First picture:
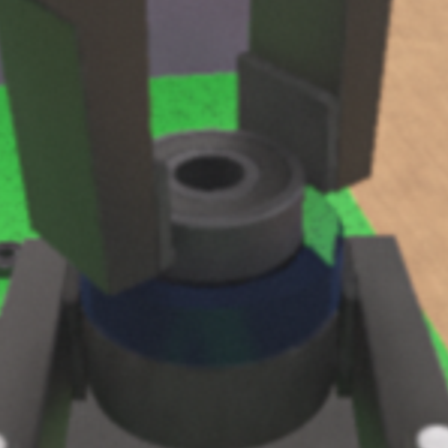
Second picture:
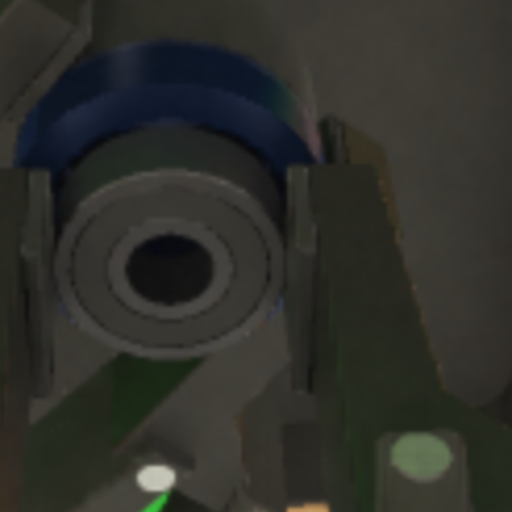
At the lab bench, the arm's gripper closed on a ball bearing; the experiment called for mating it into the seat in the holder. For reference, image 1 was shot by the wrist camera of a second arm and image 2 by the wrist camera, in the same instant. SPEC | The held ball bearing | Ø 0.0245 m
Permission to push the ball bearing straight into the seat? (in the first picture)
Yes. It's lined up and straight, so slide it straight in.
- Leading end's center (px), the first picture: (209, 226)
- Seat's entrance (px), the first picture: (210, 227)
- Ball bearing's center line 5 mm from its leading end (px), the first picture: (209, 193)
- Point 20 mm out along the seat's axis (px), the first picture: (209, 90)
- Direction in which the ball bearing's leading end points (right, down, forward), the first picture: [0.00, 0.86, 0.51]
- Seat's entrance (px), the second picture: (169, 222)
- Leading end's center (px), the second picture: (169, 222)
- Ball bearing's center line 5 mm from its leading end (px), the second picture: (169, 251)
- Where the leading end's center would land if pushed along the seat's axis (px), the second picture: (169, 222)
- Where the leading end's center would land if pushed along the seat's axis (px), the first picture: (209, 227)
